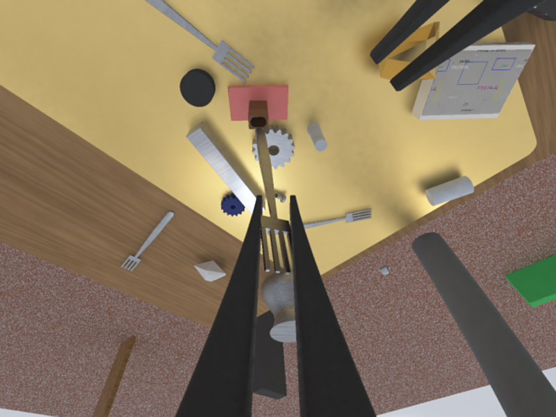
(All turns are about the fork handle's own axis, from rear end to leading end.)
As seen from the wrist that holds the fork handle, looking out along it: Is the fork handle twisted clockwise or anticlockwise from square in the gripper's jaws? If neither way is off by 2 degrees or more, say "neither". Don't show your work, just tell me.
clockwise
